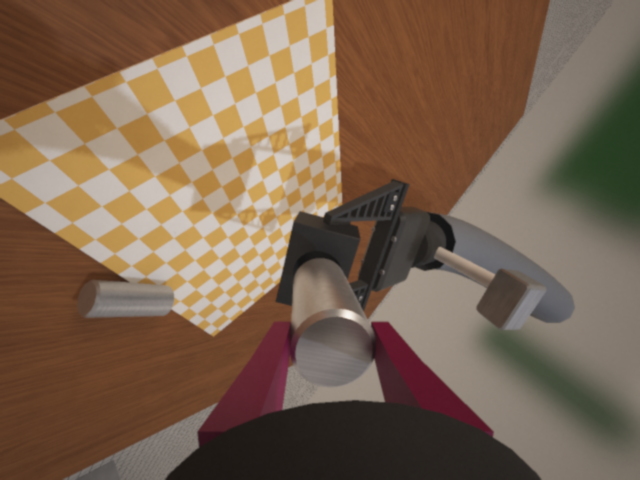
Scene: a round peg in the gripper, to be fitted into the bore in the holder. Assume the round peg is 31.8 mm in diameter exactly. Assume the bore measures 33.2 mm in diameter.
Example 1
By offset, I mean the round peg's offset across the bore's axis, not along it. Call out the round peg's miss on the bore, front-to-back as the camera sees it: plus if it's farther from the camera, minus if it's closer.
-2.8 mm

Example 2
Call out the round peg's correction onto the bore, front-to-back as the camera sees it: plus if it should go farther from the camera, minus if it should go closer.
+2.8 mm

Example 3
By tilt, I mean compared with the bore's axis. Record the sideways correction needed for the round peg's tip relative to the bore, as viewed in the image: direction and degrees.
Right, 7.1°

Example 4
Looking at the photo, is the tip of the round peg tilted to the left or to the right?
To the left.

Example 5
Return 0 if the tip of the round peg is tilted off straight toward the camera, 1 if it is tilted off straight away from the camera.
1

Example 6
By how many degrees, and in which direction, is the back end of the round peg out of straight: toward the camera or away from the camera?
9.0°, toward the camera
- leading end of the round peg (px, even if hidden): (319, 282)
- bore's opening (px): (317, 273)
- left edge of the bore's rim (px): (293, 269)
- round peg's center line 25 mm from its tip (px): (322, 299)
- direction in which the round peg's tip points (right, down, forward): [-0.08, -0.20, 0.98]
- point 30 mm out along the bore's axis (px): (313, 297)
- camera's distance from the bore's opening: 18.6 cm
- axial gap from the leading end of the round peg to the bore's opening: 16.6 mm
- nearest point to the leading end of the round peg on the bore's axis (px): (315, 285)
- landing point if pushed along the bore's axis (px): (321, 270)
